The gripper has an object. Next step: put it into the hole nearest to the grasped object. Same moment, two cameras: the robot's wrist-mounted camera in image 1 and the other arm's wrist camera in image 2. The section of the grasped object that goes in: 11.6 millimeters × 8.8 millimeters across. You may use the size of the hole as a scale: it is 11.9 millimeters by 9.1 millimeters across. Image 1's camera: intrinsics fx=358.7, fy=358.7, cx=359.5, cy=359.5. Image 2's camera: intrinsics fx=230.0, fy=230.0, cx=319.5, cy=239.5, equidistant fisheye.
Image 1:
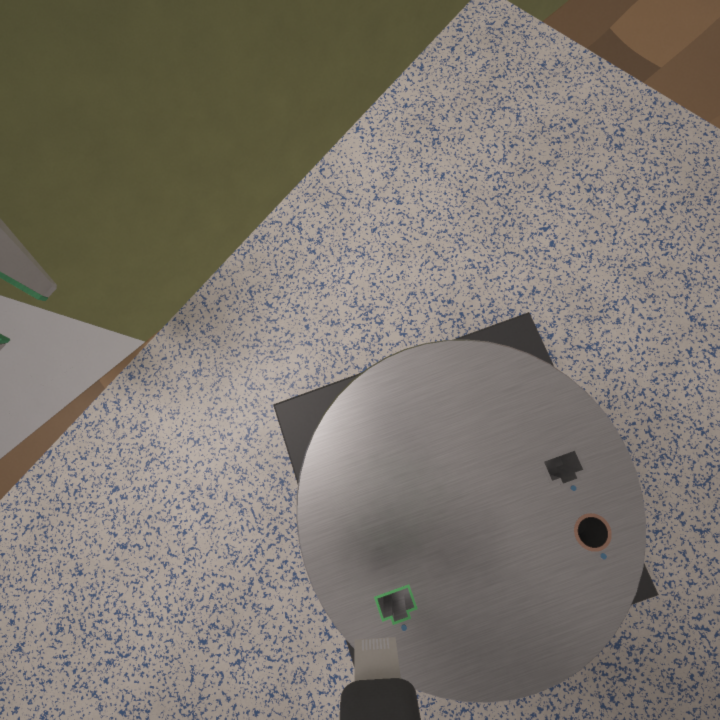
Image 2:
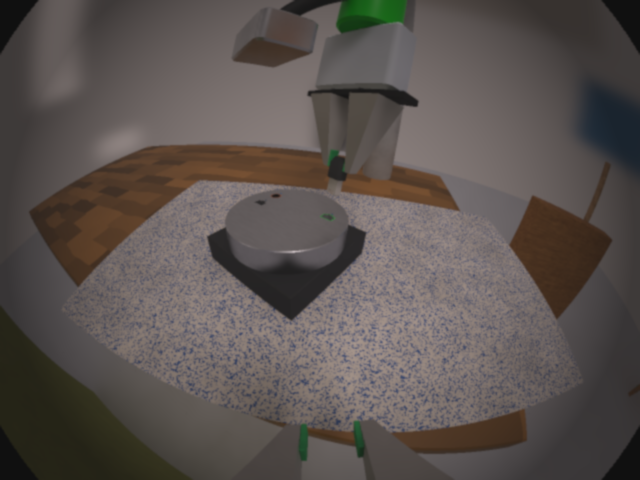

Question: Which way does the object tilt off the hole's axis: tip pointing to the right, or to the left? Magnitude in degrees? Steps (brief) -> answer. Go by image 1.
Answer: Tip at (375, 649)
10 mm back along its center line: (377, 681)
If it were straight, that would be at (375, 673)
The difference has a component of 2.4 px to the right
At about 3.89 px/mm, that's 2.4 / 3.89 = 0.6 mm
Its back end leans asin(0.6 / 10) = 3° that way, so its tip points to the left
Final answer: left, 3°
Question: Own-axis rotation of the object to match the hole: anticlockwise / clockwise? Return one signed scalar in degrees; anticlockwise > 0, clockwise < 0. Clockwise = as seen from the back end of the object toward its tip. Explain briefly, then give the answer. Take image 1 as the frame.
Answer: Across its tip, its midline runs from (355, 650) to (396, 647)
Matched to the hole, that would run from (356, 655) to (394, 642)
So it's rolled about 16° clockwise
Final answer: 16
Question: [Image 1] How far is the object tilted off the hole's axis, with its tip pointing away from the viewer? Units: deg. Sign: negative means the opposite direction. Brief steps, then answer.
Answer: If it were straight, the object would be seen about 30° from end-on
It's seen about 41° from end-on
Its back end leans 41 - 30 = 11° away from the viewer, so its tip points toward the viewer
Final answer: -11
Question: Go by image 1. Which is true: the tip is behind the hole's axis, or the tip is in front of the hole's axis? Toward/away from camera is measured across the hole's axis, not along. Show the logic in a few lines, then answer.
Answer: Image 1: tip at (375, 649), hole at (395, 602)
Image 2: tip at (333, 193), hole at (327, 217)
Let g be the gap along the axis, d the offset away from image 1's camera, and s the offset to the right in image 1
s ≈ -6.7 mm
In image 1 it looks 10.7 mm out along the axis: 0.42 g + 0.91 d + 0.05 s = 10.7
In image 2 it looks 22.5 mm out along the axis: 0.87 g + 0.31 d + 0.38 s = 22.5
Solving: g = 29.3 mm, d = -1.4 mm
Final answer: in front
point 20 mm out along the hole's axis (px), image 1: (398, 635)
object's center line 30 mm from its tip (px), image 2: (339, 163)
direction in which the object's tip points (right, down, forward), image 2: [-0.19, 0.88, 0.43]
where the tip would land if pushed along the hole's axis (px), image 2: (330, 220)
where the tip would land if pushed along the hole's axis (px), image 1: (377, 597)
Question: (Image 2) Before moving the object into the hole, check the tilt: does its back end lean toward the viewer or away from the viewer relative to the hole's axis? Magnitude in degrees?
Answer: away, 10°
